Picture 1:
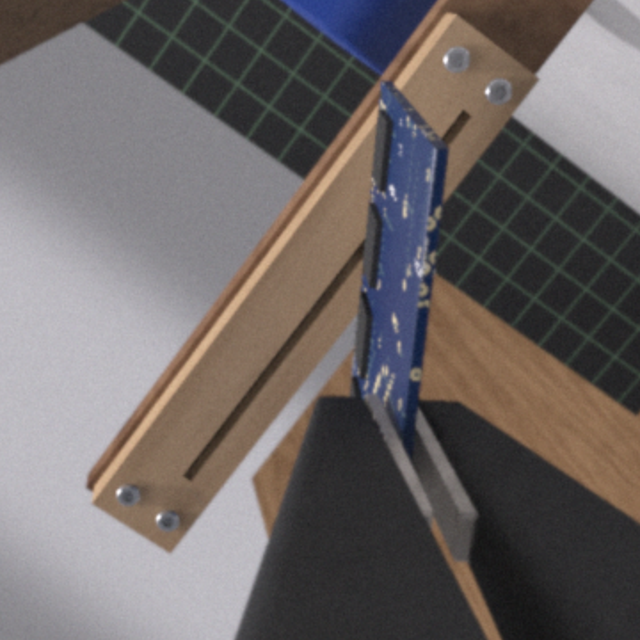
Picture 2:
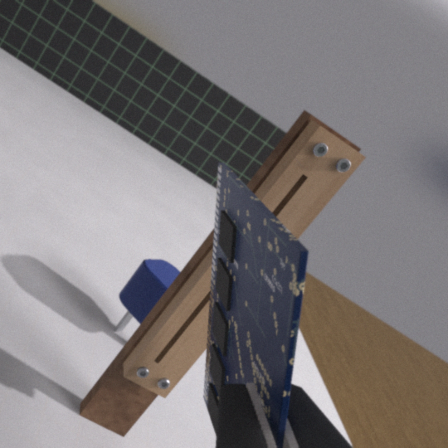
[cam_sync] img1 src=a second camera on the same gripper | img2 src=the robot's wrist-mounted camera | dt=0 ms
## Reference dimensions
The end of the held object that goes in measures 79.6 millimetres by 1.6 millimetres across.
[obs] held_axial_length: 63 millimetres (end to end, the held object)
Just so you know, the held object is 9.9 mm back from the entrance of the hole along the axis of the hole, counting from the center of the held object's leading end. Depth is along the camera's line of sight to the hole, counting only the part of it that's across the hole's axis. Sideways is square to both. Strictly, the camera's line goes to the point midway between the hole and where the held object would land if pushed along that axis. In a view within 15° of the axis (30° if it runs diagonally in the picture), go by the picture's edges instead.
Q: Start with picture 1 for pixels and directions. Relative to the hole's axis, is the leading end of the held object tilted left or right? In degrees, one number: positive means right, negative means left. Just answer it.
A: 4

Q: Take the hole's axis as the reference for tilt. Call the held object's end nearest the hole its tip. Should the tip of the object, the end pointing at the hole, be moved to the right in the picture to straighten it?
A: No
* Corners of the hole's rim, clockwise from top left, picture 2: (299, 177), (304, 181), (160, 360), (155, 358)
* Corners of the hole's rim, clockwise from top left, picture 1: (457, 116), (466, 123), (196, 475), (187, 470)
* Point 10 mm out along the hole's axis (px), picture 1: (327, 320)

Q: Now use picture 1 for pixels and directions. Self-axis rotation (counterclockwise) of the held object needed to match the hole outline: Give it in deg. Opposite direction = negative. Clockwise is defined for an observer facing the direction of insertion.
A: -32

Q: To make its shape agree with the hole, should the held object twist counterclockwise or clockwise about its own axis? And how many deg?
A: Clockwise, 32°
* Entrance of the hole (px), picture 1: (320, 304)
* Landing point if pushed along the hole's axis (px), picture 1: (353, 309)
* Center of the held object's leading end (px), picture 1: (361, 325)

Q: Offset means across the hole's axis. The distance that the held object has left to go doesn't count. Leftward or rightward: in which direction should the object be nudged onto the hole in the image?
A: Leftward

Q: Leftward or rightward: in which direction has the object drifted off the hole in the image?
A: Rightward
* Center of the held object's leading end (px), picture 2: (212, 289)
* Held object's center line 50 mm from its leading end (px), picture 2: (262, 392)
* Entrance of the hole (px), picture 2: (225, 275)

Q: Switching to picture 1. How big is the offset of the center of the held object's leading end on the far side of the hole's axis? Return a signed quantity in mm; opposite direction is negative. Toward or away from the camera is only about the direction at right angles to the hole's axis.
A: 3

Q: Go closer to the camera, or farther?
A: Closer.
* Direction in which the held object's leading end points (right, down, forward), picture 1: [0.07, -0.33, 0.94]
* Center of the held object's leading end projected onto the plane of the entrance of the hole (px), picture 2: (207, 274)

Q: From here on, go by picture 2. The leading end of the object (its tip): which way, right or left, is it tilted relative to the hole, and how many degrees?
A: Left, 4°

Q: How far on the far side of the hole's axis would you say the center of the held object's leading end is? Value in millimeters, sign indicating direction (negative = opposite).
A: -3

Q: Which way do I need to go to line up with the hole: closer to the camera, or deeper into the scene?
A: Deeper into the scene.
